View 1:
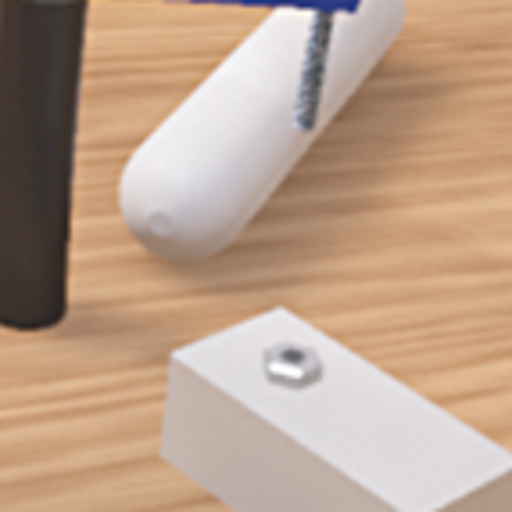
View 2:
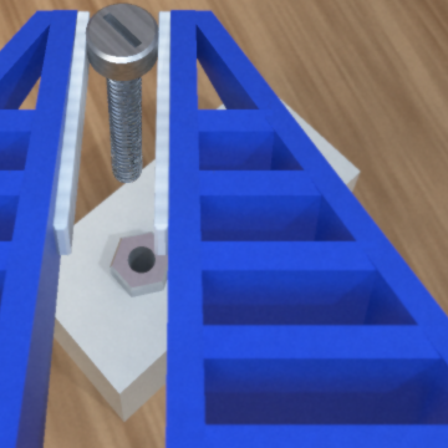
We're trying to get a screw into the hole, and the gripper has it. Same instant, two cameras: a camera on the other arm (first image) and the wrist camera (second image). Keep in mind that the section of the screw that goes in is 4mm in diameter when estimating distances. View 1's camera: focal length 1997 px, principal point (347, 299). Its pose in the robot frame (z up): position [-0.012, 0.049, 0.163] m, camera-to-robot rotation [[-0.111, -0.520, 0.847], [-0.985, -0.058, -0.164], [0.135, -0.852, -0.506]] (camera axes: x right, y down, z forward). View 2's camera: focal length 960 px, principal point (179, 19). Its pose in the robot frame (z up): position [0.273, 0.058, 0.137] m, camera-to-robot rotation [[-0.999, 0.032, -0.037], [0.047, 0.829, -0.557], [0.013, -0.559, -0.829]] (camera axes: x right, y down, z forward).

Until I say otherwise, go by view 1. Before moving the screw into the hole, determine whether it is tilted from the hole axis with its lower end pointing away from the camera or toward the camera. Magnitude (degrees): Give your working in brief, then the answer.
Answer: Lower end at (303, 126)
10 mm back along its center line: (313, 70)
If it were straight, that would be at (311, 69)
The difference has a component of 0.3 px toward the camera
At about 2.61 px/mm, that's 0.3 / 2.61 = 0.1 mm
Its top leans asin(0.1 / 10) = 1° that way, so its lower end points away from the camera
Final answer: away, 1°
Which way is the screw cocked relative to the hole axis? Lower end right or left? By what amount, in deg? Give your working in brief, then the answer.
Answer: Lower end at (303, 126)
10 mm back along its center line: (313, 70)
If it were straight, that would be at (311, 69)
The difference has a component of 2.3 px right
At about 6.31 px/mm, that's 2.3 / 6.31 = 0.4 mm
Its top leans asin(0.4 / 10) = 2° that way, so its lower end points left
Final answer: left, 2°
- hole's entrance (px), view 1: (293, 356)
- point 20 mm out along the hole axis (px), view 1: (307, 254)
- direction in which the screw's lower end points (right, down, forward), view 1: [-0.17, 0.84, 0.51]
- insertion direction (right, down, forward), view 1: [-0.13, 0.85, 0.51]
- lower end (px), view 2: (127, 170)
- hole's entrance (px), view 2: (141, 259)
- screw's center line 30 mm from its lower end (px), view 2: (122, 37)
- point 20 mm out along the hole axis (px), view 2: (139, 213)
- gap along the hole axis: 42.9 mm
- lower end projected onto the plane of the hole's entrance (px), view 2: (135, 280)
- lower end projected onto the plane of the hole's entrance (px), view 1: (272, 351)
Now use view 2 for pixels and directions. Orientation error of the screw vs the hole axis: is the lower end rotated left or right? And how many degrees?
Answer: left, 1°
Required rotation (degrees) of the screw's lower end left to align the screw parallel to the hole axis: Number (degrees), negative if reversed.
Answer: -1
